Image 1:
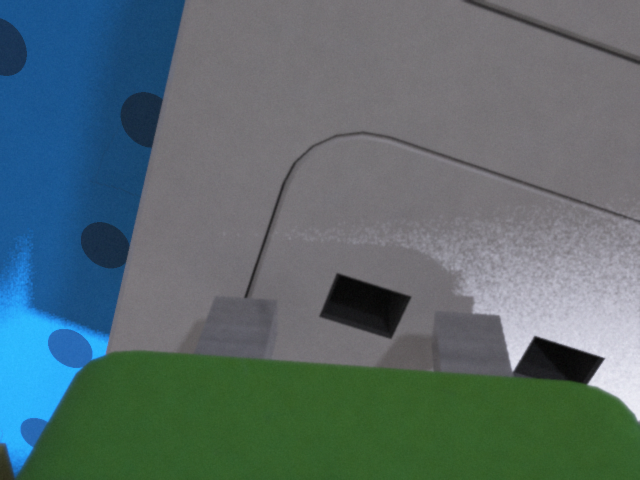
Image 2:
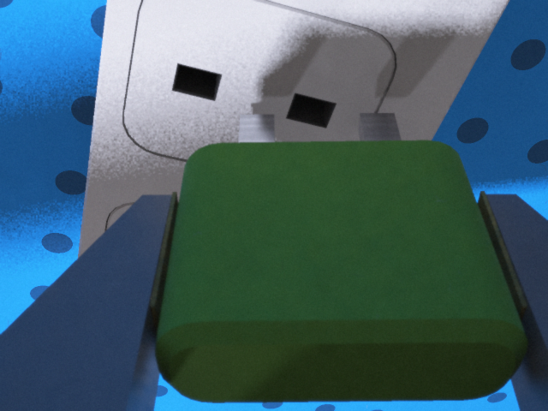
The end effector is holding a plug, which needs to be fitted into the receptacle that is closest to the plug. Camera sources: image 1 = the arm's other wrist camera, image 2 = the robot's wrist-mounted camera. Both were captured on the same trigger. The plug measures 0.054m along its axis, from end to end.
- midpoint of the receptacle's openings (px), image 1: (462, 337)
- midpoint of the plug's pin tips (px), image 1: (355, 319)
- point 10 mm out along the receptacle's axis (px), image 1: (472, 401)
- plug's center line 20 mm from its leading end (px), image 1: (344, 468)
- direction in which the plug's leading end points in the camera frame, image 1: [0.08, -0.49, 0.87]
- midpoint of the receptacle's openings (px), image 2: (254, 97)
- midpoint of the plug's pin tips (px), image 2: (316, 121)
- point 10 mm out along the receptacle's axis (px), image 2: (253, 127)
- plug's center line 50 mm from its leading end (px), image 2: (338, 344)
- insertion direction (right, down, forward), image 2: [0.00, -0.67, 0.75]
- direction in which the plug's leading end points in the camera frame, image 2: [0.00, -0.67, 0.74]
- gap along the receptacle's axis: 0.0029 m
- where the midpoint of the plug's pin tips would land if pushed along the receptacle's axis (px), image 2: (315, 112)
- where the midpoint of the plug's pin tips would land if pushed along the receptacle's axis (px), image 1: (355, 303)
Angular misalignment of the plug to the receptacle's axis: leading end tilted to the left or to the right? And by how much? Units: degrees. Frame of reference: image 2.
left, 1 deg
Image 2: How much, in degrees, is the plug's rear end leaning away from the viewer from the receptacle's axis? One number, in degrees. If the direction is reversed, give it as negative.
0
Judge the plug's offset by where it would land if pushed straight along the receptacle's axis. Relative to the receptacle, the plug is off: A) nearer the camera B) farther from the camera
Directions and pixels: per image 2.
B
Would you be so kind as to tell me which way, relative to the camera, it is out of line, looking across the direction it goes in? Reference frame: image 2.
Away from the camera
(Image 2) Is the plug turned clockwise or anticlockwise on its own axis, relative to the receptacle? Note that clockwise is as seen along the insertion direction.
anticlockwise
